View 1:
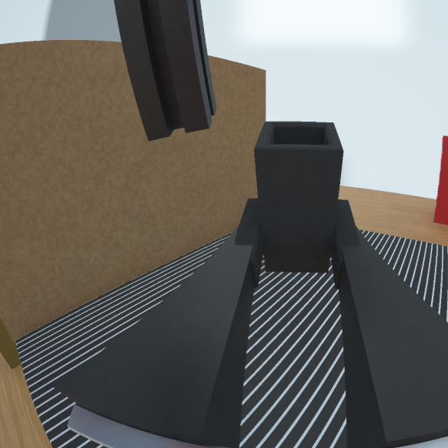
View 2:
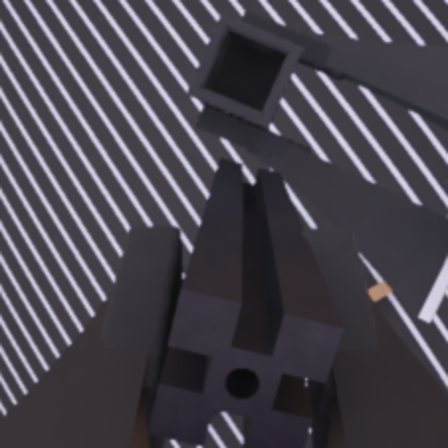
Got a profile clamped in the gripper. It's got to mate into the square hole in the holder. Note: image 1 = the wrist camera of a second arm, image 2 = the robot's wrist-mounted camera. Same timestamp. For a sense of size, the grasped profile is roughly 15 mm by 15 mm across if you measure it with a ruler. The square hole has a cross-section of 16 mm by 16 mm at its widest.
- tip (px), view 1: [184, 123]
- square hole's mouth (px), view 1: [299, 132]
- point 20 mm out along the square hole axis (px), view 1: [300, 63]
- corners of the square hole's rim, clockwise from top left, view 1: [273, 124], [324, 124], [329, 143], [268, 142]
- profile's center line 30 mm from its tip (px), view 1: [161, 6]
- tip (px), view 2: [242, 195]
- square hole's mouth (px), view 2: [244, 70]
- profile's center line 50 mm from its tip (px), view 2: [242, 242]
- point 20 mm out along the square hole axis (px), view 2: [242, 62]
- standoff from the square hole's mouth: 8.0 mm
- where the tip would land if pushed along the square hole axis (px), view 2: [243, 192]
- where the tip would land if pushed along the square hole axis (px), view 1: [189, 151]
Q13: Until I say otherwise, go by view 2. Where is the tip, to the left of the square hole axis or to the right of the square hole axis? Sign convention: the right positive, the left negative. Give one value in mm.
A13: -0.3
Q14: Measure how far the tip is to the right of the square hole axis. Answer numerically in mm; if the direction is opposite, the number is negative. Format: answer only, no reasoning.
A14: -0.3
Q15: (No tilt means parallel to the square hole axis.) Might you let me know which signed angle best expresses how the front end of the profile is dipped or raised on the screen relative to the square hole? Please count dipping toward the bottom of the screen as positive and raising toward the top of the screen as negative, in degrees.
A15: -4°
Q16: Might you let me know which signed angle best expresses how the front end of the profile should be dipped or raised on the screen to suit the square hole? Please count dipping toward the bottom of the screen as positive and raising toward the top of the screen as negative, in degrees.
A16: +4°
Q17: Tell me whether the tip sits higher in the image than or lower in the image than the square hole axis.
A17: lower
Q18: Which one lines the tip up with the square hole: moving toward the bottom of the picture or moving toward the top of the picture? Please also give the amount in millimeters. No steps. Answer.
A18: up, 30.8 mm
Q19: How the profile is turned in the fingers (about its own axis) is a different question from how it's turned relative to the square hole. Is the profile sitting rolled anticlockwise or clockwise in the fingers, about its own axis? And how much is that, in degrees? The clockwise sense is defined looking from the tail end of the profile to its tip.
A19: clockwise, 14°
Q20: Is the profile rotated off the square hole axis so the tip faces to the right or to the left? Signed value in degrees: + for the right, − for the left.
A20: -2
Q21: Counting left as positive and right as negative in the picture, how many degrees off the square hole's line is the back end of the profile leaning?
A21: -2°
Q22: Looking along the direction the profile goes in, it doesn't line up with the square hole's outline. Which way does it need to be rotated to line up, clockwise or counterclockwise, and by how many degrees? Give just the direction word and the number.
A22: clockwise 9
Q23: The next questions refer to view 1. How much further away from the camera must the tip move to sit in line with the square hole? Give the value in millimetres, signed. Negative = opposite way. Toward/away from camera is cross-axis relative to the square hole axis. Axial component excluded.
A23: 5.8
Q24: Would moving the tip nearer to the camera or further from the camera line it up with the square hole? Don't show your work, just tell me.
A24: further
